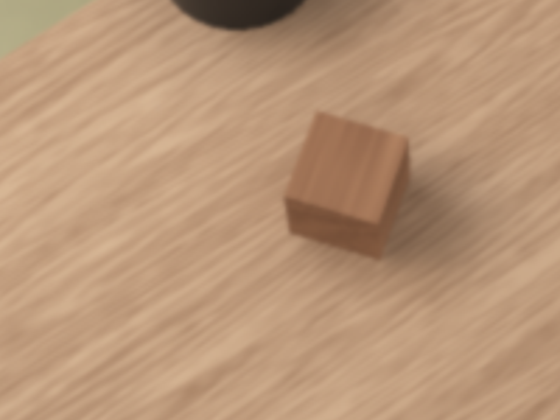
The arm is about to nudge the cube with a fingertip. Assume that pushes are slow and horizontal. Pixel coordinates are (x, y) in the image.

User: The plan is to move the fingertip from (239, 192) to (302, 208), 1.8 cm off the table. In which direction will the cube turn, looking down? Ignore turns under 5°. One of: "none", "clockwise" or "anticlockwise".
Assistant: anticlockwise
